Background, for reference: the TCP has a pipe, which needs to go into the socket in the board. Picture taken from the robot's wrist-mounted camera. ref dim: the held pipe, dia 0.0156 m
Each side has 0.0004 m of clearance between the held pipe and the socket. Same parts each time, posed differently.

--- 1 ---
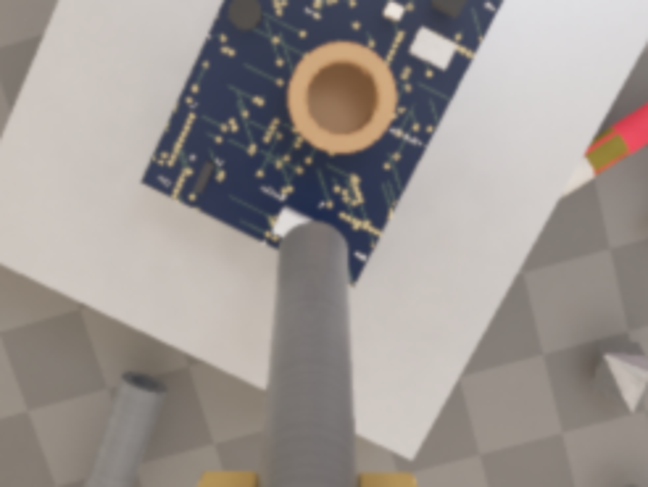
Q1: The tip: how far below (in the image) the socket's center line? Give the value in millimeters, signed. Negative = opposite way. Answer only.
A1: +34.1
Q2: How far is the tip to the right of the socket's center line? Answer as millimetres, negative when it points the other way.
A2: -6.6
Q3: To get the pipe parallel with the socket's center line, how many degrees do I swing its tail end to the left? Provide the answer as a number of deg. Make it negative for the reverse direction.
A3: -1
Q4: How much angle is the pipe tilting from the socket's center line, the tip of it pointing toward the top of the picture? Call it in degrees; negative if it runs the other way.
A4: +20
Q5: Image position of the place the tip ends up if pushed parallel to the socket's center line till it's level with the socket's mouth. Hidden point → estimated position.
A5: (312, 246)
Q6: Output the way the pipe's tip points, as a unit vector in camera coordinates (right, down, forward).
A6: [0.02, -0.53, 0.85]

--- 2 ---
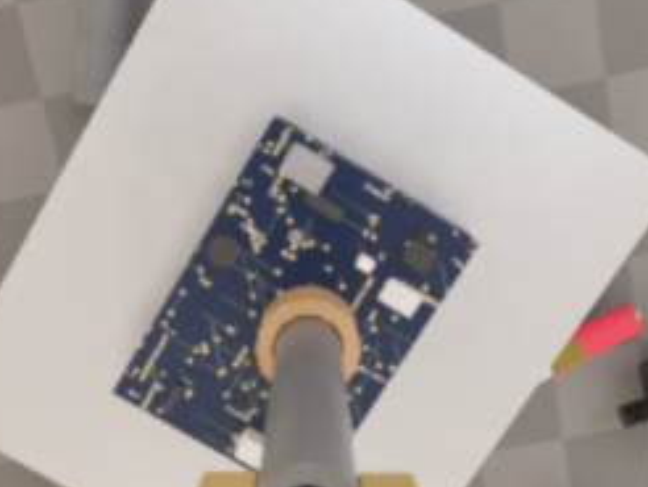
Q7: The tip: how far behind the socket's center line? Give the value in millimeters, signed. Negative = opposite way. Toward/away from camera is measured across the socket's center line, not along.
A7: 0.0
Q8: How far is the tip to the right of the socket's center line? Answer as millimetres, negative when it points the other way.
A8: 0.0
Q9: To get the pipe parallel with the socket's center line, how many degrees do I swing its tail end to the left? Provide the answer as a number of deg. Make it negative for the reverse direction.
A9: 0
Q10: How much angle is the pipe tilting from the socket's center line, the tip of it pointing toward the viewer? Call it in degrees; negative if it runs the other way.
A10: 0
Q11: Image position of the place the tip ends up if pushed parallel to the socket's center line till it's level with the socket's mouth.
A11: (308, 349)
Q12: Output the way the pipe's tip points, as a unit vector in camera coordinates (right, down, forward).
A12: [0.01, -0.23, 0.97]

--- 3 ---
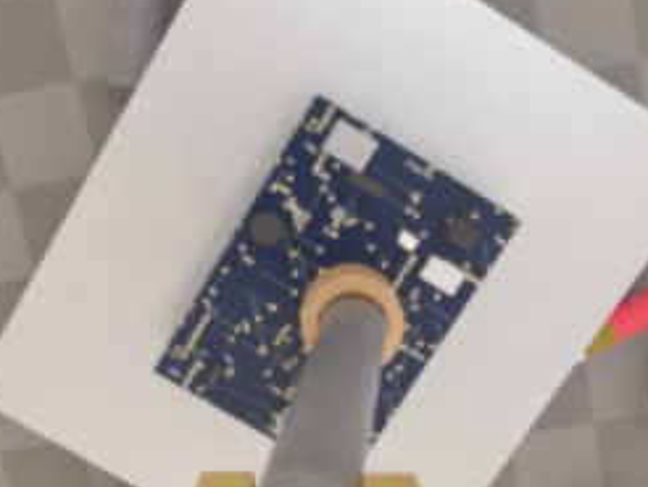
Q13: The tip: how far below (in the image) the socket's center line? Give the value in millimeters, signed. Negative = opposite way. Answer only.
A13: -0.1
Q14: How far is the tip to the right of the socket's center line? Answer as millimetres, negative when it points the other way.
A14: +0.1
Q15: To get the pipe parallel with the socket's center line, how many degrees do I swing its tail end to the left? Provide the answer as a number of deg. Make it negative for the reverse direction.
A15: -8
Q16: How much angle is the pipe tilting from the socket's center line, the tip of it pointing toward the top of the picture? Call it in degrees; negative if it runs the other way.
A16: +4
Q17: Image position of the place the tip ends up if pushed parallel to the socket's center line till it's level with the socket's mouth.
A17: (353, 326)
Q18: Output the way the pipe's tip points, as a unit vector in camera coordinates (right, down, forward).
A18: [0.15, -0.29, 0.95]

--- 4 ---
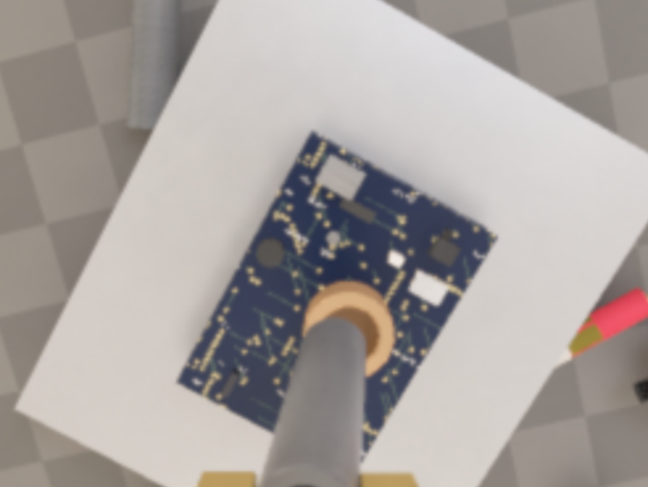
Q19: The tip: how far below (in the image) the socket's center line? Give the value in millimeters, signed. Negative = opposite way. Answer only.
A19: -4.8
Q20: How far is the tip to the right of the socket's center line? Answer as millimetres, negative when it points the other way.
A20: -4.1
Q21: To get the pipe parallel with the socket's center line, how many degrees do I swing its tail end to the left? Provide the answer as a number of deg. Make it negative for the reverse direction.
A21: -3
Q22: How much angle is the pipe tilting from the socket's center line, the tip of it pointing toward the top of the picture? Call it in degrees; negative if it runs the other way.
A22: +1
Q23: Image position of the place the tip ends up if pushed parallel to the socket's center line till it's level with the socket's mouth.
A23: (333, 319)
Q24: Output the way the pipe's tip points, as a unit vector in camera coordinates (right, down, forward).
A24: [0.09, -0.23, 0.97]

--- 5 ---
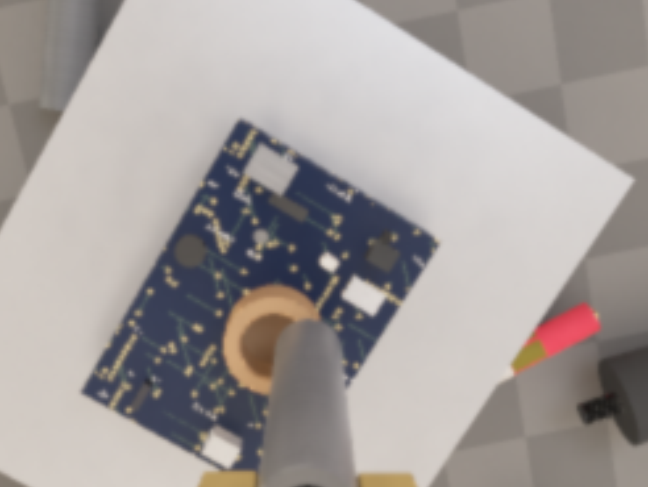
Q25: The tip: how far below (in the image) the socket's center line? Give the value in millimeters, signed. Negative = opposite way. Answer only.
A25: -0.4
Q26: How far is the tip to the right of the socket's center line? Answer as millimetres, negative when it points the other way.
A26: +8.2
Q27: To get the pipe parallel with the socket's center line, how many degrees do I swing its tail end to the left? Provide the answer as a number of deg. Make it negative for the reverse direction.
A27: -2
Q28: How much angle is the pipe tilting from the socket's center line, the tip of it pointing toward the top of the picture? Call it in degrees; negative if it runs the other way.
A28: +1
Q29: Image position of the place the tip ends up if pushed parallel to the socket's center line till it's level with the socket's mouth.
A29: (307, 345)
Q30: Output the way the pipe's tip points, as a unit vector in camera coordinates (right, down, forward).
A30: [0.01, -0.23, 0.97]

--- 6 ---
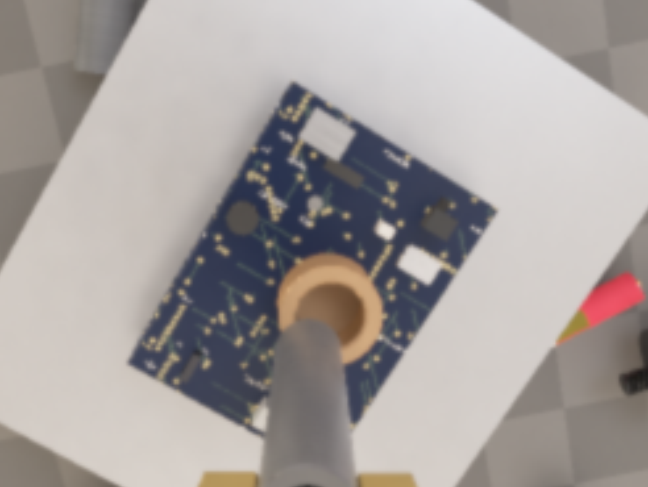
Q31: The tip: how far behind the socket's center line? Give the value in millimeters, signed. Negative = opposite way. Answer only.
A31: +6.7
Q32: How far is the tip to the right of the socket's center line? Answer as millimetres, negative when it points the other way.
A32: -6.9
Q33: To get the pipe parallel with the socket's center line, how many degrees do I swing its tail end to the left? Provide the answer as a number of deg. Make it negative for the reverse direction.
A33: -2
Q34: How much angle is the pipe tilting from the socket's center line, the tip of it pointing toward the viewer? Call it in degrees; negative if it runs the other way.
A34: -1
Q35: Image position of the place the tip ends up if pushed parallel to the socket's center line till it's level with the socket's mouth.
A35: (308, 348)
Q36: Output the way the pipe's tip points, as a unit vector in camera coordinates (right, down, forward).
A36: [0.01, -0.23, 0.97]
